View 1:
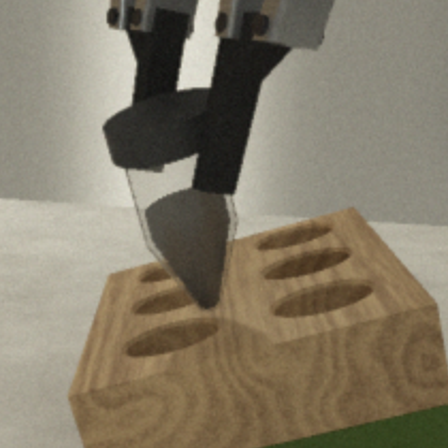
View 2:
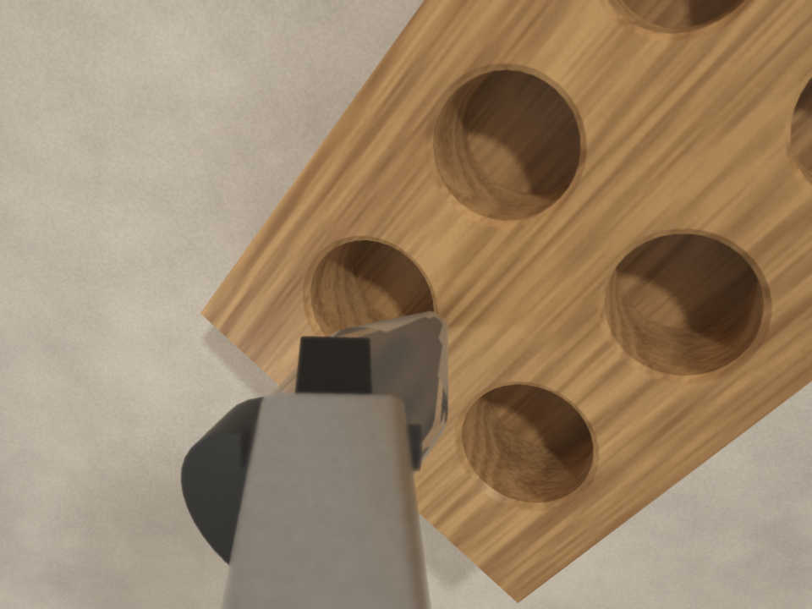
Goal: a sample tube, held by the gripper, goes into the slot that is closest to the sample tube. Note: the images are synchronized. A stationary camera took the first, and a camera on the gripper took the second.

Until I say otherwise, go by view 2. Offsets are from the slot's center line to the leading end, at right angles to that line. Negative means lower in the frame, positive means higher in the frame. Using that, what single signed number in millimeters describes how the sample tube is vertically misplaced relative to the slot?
-1.1 mm
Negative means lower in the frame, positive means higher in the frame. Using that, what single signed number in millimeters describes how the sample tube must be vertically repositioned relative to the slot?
+1.1 mm
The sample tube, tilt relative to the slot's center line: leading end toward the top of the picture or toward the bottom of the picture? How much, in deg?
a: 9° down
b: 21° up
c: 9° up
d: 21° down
c
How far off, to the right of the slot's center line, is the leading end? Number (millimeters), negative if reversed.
14.8
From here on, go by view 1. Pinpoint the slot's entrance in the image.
(171, 336)
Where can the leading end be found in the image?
(210, 306)
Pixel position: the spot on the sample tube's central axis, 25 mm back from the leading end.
(190, 226)
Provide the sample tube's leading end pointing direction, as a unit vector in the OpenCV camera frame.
[0.28, 0.79, 0.54]
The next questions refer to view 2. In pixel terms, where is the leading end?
(433, 325)
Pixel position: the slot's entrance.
(368, 306)
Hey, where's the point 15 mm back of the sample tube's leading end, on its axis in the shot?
(399, 366)
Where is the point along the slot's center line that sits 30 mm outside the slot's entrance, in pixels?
(304, 365)
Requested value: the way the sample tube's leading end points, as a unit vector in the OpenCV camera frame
[0.43, -0.47, 0.77]
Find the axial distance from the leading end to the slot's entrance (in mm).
3.4 mm
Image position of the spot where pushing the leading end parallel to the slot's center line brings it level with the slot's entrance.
(438, 319)
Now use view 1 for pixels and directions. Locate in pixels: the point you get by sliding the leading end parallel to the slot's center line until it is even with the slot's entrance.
(213, 317)
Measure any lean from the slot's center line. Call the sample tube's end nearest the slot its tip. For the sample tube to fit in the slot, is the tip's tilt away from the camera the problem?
Yes
